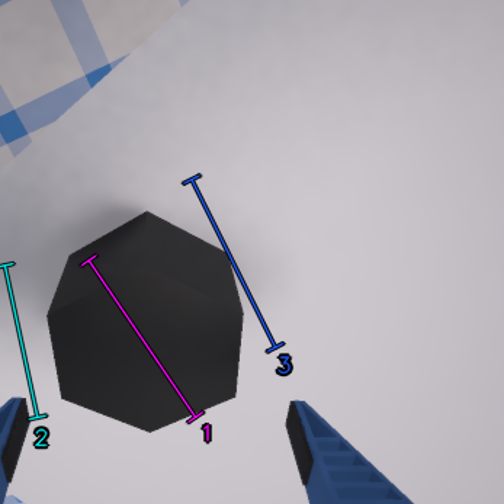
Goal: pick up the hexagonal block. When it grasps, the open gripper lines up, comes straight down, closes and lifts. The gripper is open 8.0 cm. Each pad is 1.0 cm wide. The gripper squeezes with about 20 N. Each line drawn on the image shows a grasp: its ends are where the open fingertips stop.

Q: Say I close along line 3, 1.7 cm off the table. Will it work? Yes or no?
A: No
